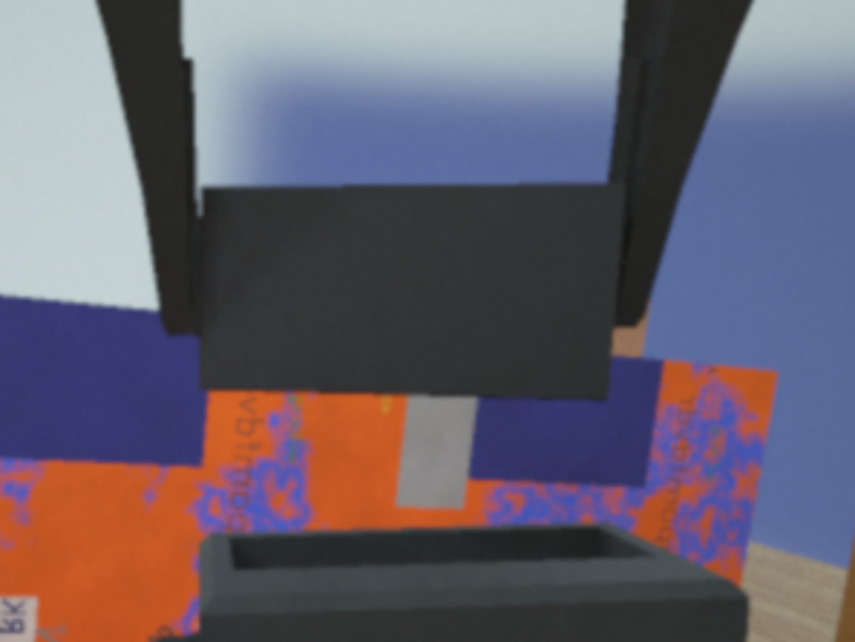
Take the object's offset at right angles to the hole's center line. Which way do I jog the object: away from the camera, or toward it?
toward
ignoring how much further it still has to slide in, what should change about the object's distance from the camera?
make it closer
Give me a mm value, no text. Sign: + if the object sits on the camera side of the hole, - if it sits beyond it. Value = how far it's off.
-5.6
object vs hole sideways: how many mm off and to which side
3.8 mm, left
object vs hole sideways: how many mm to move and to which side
3.8 mm, right
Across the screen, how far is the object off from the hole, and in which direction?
3.8 mm to the left
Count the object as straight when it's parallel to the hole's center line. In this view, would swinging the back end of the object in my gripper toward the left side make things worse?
No
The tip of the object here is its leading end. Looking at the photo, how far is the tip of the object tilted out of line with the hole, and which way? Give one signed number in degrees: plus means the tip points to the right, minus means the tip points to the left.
-2°
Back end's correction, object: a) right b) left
b
